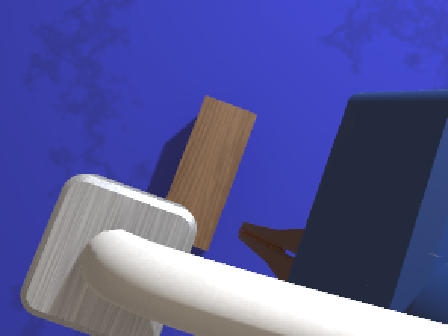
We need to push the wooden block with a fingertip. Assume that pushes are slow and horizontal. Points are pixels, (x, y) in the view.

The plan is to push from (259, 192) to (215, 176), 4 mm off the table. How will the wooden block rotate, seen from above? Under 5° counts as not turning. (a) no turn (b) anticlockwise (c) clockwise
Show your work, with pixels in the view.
In the view, it goes mostly left.
The center of mass is at (207, 172).
The push's line passes through the center of mass.
Pushing left, through the center of mass, slides it with almost no turn.
Answer: a
